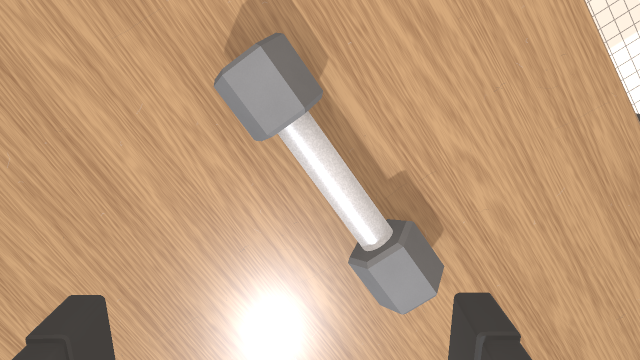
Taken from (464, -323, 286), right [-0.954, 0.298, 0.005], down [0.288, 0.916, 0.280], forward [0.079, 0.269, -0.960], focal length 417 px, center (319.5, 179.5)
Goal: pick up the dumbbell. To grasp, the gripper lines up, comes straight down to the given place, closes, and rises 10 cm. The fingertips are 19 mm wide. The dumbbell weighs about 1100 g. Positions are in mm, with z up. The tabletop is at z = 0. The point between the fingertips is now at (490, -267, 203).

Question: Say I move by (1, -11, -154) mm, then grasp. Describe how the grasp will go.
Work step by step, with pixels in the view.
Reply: Open fingertips: (229, 151) and (364, 150)
Their height above the table: 49 mm
Way in: clear.
Between the pads: nothing. They close 3 mm short of it.
Answer: The fingers miss it, and close on air.
